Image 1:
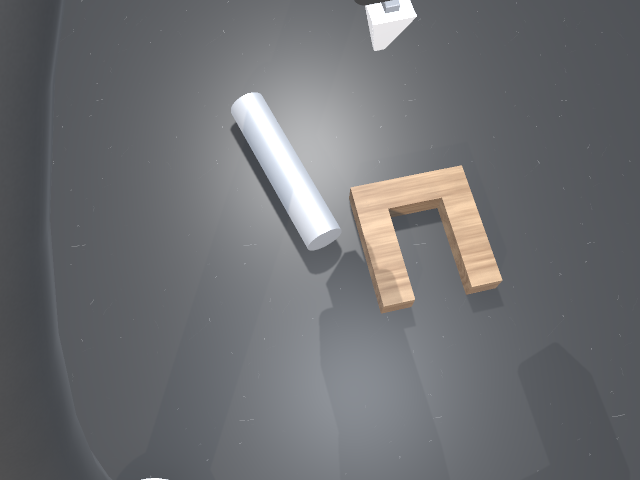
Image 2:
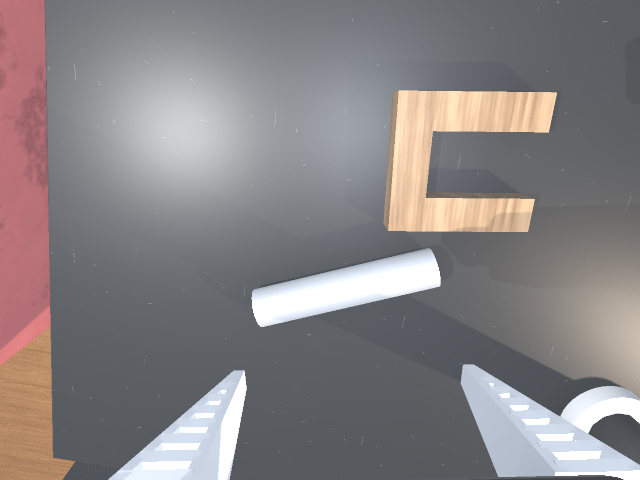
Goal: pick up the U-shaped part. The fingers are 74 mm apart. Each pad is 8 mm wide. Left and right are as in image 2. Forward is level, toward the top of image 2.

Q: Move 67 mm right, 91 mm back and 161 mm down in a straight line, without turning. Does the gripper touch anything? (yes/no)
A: no
